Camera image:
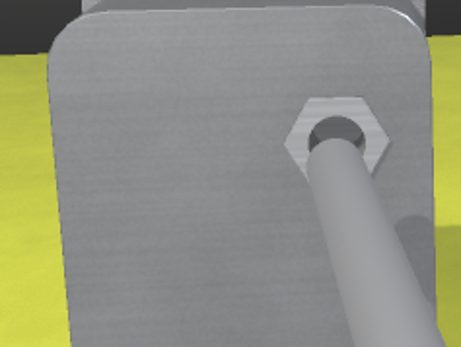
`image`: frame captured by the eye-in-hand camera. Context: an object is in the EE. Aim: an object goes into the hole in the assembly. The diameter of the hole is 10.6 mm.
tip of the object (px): [335, 166]
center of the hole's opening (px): [336, 143]
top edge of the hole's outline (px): [336, 116]
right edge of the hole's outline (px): [365, 142]
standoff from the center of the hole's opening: 21.8 mm
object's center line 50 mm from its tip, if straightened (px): [329, 277]
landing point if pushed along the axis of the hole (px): [336, 132]
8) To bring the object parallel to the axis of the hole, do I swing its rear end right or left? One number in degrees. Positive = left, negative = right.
7
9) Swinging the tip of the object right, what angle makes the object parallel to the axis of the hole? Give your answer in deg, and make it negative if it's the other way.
7
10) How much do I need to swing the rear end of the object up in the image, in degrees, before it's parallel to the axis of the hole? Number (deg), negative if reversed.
1
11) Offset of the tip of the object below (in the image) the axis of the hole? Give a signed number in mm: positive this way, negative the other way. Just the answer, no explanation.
-2.1
